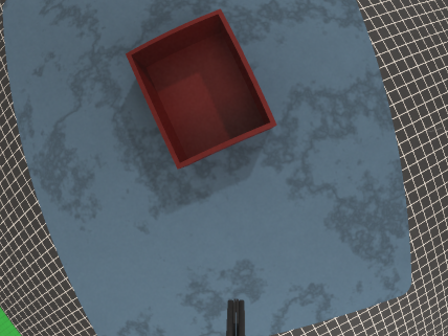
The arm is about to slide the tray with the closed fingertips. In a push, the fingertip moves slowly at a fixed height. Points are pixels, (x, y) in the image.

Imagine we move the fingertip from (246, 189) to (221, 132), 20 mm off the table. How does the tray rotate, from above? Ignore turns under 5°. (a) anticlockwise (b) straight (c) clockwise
b

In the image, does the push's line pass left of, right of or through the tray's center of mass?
Through it

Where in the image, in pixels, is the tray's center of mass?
(202, 91)

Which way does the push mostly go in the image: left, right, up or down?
up
